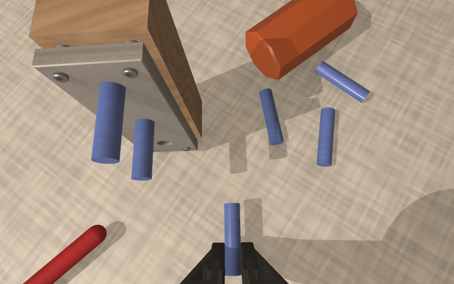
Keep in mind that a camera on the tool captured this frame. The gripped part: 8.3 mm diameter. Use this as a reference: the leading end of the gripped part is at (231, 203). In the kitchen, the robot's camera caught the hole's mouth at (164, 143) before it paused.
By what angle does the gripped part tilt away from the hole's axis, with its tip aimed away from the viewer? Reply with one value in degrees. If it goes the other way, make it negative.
0
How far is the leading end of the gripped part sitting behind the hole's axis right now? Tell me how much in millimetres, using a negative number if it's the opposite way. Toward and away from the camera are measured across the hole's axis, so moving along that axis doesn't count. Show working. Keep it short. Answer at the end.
Tip at (231, 203), hole at (164, 143)
Gap along the axis ≈ 33.0 mm
Pushed straight in, it lands at (230, 144)
Its miss has a component of 0.7 px away from the viewer
Scale that way ≈ 0.52 px/mm
Offset = 0.7 / 0.52 = 1.3 mm
=> 1.3
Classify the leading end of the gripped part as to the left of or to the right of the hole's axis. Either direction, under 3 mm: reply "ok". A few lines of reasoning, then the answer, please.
Tip at (231, 203), hole at (164, 143)
Gap along the axis ≈ 33.0 mm
Pushed straight in, it lands at (230, 144)
Its miss has a component of 65.3 px to the right
Scale that way ≈ 1.8 px/mm
Offset = 65.3 / 1.8 = 36.3 mm
=> Right
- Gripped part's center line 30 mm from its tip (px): (233, 264)
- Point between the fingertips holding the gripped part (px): (232, 256)
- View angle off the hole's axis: 73 deg
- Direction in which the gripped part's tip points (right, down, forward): [-0.01, -0.96, 0.29]
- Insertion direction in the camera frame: [-0.02, -0.95, 0.30]
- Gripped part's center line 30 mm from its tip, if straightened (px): (233, 264)
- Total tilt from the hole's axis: 1 deg
